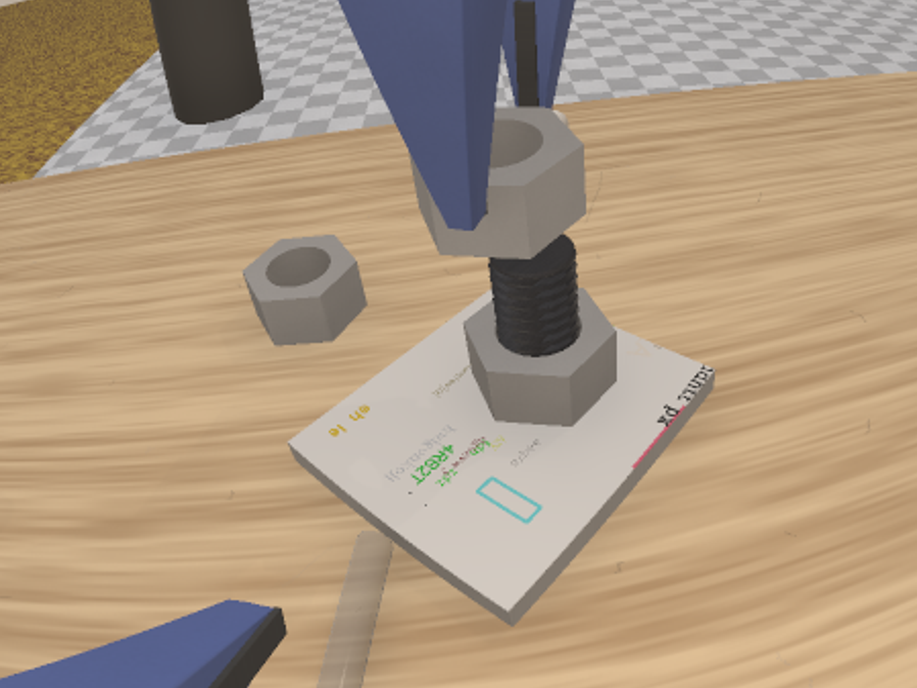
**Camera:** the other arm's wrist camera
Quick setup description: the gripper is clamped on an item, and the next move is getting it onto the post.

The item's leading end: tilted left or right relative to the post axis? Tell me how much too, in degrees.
right, 1°

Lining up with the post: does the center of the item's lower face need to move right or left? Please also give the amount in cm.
right, 0.6 cm

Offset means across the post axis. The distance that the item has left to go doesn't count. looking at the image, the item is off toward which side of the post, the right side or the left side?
the left side

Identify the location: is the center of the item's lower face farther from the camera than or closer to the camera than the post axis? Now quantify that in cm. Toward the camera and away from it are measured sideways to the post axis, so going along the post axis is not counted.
farther, 0.2 cm

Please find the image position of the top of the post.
(531, 249)

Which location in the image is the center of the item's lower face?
(500, 212)

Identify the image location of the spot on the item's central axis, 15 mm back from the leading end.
(493, 151)

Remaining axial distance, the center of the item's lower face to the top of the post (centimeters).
0.9 cm

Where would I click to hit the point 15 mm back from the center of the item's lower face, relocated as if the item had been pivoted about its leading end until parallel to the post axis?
(494, 149)

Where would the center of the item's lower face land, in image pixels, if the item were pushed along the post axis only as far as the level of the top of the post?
(504, 247)

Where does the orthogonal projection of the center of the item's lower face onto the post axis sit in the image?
(528, 213)
